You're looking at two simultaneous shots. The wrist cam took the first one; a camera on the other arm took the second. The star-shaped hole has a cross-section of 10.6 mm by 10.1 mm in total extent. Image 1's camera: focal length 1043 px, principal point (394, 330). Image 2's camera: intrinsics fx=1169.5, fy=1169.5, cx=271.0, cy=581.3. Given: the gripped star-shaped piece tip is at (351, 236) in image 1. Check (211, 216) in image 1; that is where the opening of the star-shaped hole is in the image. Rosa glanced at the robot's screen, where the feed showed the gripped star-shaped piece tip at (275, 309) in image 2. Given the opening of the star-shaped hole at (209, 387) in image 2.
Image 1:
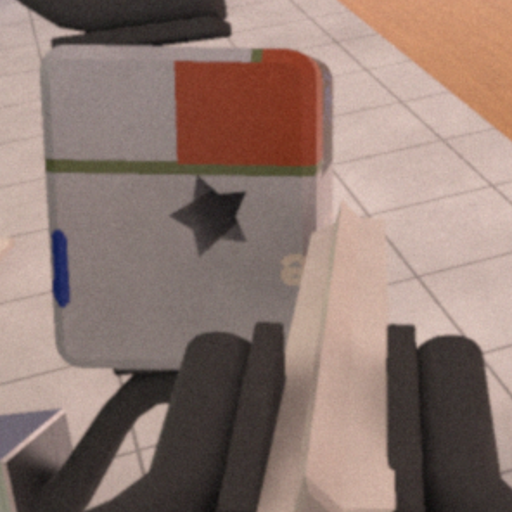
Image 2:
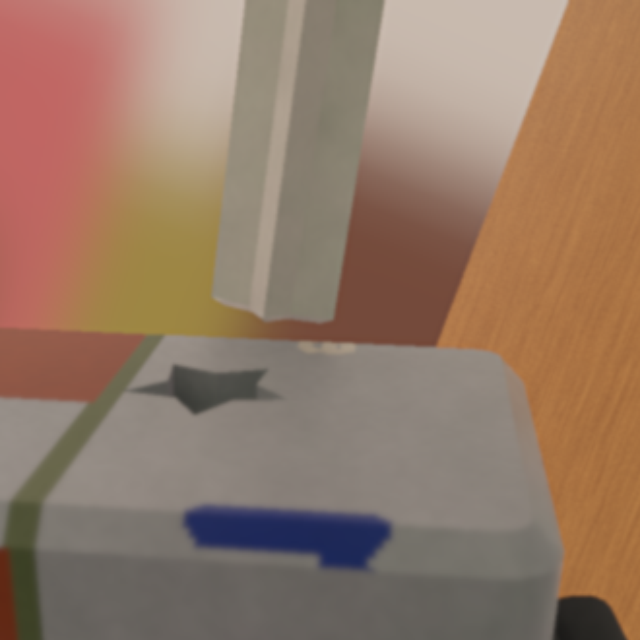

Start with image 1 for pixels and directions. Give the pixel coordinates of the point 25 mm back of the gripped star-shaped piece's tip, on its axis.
(346, 297)

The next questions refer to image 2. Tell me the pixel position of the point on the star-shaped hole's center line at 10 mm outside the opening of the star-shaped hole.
(208, 226)

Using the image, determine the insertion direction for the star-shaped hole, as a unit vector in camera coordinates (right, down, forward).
[-0.01, 0.89, 0.46]

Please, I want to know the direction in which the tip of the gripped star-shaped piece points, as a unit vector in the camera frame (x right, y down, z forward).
[-0.14, 0.88, 0.46]

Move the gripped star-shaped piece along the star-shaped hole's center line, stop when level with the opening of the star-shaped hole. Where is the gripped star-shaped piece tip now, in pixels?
(274, 317)

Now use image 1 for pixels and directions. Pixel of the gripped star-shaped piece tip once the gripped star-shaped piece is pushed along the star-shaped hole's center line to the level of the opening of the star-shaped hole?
(351, 235)

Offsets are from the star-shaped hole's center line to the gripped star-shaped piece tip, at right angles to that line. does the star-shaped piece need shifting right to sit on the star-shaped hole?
no

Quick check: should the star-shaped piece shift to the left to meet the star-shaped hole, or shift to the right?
It should shift to the left.

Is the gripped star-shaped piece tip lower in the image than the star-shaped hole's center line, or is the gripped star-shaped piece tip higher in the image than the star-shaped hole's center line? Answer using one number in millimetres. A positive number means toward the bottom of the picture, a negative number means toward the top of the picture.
2

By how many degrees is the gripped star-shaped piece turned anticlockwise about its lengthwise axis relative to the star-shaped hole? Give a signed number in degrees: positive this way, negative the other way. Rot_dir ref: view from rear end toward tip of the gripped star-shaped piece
-5

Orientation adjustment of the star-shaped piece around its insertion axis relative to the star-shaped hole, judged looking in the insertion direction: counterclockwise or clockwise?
counterclockwise

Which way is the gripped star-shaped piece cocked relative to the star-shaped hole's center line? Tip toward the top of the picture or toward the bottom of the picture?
Up

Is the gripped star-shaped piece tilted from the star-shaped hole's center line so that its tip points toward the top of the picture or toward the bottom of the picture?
Up

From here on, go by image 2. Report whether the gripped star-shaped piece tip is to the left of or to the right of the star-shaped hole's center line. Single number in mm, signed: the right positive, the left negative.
5

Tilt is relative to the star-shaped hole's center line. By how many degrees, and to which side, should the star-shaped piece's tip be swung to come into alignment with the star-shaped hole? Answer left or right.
7 degrees, right
